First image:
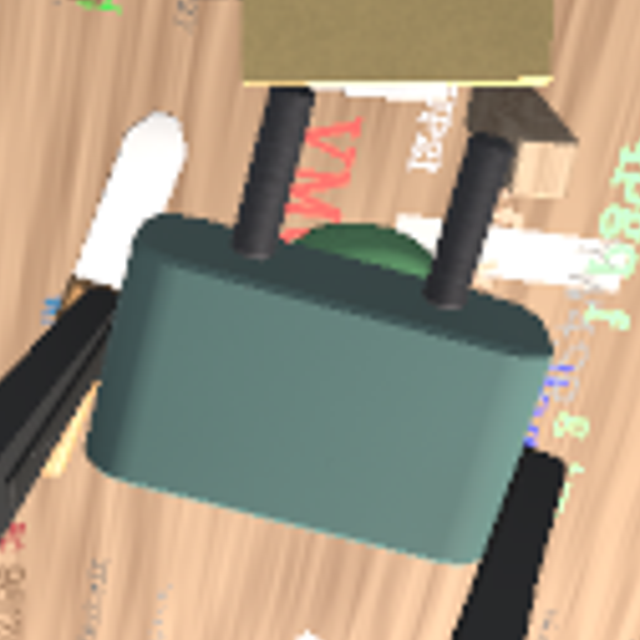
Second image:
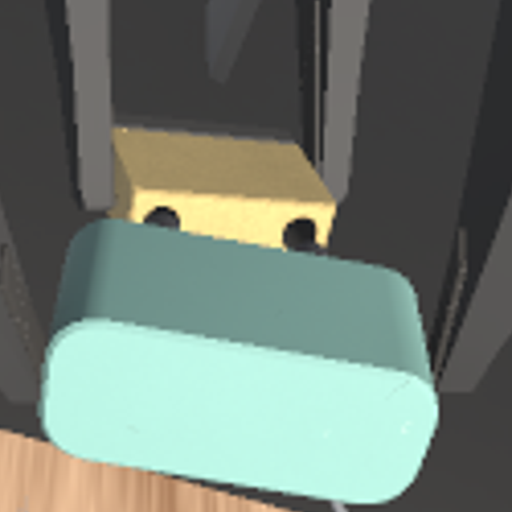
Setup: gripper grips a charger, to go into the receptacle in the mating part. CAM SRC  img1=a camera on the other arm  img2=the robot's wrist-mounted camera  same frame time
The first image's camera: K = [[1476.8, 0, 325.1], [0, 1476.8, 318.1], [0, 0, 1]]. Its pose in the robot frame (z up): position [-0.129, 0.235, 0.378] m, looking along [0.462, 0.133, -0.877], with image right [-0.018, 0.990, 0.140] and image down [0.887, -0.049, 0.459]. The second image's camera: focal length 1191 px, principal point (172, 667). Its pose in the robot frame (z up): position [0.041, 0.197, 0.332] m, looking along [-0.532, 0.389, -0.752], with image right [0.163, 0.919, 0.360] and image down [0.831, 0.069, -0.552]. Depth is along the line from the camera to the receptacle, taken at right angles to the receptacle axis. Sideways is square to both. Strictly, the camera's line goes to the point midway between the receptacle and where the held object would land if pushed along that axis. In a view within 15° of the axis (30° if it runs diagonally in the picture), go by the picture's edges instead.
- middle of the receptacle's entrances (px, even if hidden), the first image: (394, 78)
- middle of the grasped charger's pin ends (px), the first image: (394, 110)
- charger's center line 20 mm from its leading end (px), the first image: (338, 309)
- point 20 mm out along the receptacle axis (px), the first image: (393, 287)
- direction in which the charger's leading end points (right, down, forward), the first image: [0.26, -0.92, -0.31]
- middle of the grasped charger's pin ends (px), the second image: (237, 241)
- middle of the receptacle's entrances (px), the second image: (231, 229)
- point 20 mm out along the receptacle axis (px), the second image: (274, 312)
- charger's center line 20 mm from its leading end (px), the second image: (237, 323)
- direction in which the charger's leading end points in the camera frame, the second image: [0.04, -0.72, 0.70]
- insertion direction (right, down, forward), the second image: [-0.22, -0.72, 0.65]
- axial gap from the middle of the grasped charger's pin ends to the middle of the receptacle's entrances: 3.0 mm
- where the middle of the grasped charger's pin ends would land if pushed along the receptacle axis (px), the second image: (231, 230)
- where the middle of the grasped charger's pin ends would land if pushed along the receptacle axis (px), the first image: (394, 77)
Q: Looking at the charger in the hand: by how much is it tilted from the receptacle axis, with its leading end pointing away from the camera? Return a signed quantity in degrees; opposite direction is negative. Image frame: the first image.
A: 0
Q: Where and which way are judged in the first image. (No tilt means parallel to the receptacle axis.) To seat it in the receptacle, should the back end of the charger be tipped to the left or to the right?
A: right
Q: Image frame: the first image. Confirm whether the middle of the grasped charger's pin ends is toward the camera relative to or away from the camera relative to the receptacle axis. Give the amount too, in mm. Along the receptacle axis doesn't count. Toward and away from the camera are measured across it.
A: 0.0 mm
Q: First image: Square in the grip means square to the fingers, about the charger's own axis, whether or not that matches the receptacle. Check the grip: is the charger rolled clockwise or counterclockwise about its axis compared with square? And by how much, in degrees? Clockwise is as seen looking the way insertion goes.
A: clockwise, 13 degrees
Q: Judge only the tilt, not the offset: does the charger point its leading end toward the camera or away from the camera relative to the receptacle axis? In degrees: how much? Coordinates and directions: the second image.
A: away, 9 degrees
